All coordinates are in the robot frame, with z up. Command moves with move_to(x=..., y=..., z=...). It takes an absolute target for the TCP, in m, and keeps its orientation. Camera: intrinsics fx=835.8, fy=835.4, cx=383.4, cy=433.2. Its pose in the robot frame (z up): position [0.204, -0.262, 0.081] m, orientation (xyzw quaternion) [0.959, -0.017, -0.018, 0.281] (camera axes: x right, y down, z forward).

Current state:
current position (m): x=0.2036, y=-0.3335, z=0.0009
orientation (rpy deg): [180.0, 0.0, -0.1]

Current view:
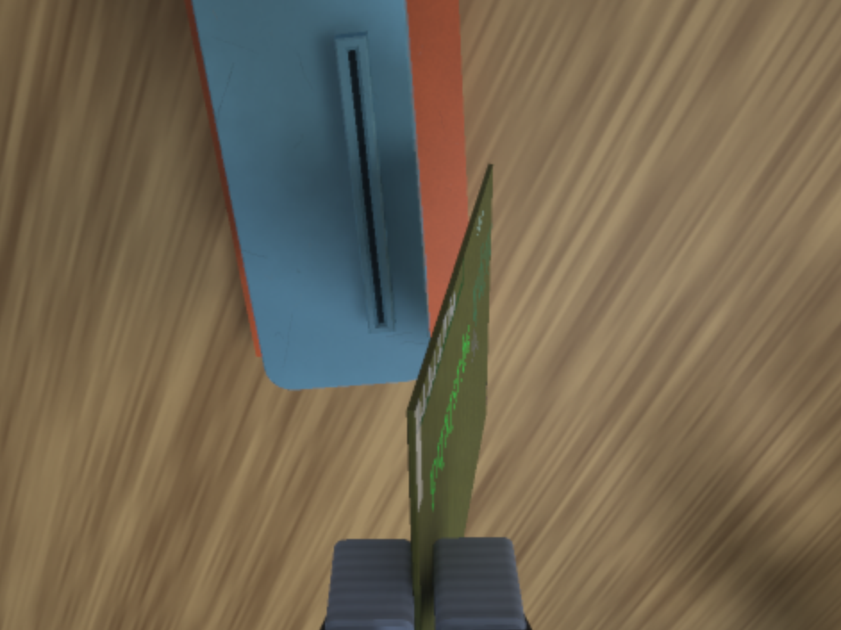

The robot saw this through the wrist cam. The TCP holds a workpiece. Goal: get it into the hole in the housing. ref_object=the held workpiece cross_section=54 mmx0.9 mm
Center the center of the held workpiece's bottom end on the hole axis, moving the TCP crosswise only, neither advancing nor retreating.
move_to(x=0.1802, y=-0.3153, z=0.0009)
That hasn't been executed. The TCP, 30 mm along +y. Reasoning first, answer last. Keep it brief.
Now at x=0.2036, y=-0.3335, z=0.0009
Move by x=0.0000, y=0.0300, z=0.0000
x: 0.2036 + 0.0000 = 0.2036
y: -0.3335 + 0.0300 = -0.3035
z: 0.0009 + 0.0000 = 0.0009
So: move_to(x=0.2036, y=-0.3035, z=0.0009)
